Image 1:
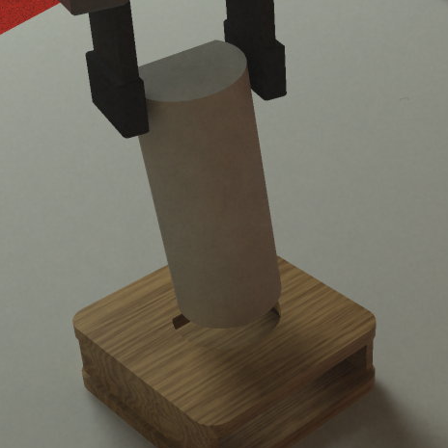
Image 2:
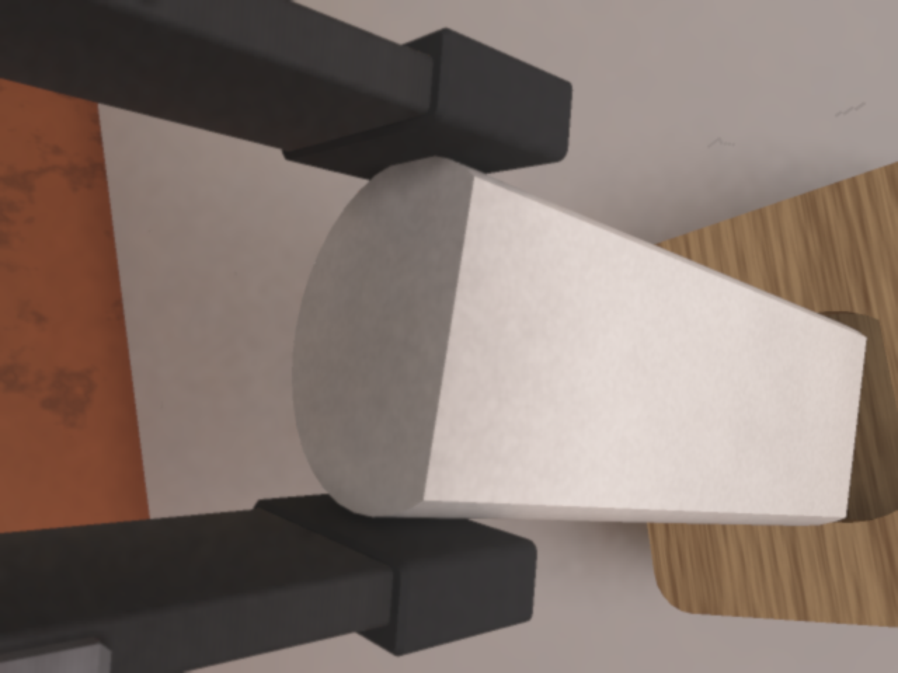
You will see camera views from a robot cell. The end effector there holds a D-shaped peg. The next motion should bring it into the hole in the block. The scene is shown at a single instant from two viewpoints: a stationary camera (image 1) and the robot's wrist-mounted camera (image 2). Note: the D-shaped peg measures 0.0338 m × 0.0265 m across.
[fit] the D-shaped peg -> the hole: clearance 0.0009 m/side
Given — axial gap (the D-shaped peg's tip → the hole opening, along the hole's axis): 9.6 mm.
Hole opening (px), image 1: (226, 313)
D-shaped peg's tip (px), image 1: (229, 292)
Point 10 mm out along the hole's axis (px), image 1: (224, 289)
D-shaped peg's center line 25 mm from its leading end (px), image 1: (217, 231)
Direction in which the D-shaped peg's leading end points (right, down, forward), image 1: [0.08, 0.77, 0.63]
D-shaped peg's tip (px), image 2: (793, 418)
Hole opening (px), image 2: (829, 415)
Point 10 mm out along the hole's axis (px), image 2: (803, 415)
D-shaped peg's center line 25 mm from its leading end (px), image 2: (711, 401)
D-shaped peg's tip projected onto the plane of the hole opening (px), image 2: (818, 418)
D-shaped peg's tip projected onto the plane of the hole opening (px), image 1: (231, 315)

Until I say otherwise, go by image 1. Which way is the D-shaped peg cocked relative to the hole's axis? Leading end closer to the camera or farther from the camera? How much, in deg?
3.8 deg farther

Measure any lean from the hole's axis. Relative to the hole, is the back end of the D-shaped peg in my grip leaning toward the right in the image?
No

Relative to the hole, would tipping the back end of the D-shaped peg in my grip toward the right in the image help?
Yes

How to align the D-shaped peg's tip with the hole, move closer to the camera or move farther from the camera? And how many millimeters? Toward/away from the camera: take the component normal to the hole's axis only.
1.3 mm farther

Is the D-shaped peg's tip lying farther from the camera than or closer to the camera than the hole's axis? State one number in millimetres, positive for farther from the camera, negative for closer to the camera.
-1.3

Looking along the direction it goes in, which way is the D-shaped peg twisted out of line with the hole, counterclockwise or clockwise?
It's twisted 14.4° clockwise out of line.

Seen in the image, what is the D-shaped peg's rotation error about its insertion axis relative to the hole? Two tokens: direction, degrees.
clockwise 14.4
